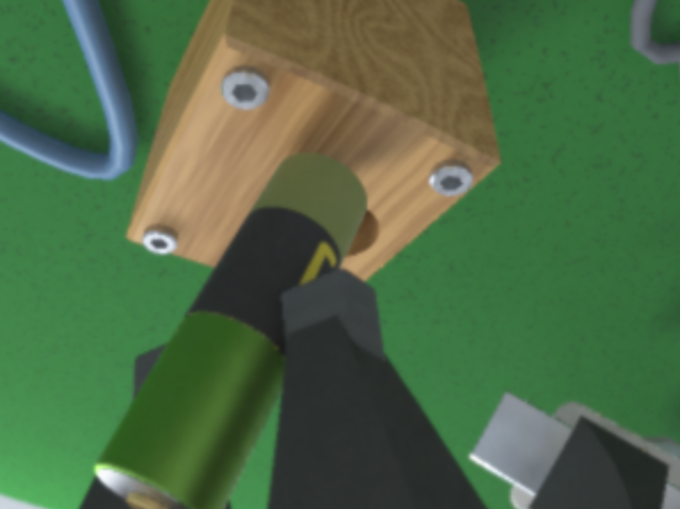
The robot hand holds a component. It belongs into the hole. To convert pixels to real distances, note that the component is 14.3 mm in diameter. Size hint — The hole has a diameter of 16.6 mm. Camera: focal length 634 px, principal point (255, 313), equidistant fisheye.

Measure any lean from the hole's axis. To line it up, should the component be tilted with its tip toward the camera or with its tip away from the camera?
Tilt it 5° with its tip toward the camera.
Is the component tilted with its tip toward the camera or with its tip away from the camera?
It's tilted 5° with its tip away from the camera.
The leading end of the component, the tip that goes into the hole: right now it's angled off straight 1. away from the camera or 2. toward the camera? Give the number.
1
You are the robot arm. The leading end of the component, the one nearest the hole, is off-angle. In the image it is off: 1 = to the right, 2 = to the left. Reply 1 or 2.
1
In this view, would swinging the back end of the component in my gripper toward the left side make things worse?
Yes
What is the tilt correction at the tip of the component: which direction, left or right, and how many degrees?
Left, 18°
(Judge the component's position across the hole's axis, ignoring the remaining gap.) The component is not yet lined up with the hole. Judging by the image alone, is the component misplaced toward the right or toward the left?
Toward the left
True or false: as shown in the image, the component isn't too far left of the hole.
False
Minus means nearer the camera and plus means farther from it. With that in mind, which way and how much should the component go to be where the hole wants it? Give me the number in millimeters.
+15 mm
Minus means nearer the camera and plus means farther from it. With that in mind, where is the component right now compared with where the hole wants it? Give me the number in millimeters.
-15 mm
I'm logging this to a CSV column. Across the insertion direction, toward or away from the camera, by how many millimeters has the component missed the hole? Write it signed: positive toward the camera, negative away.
15
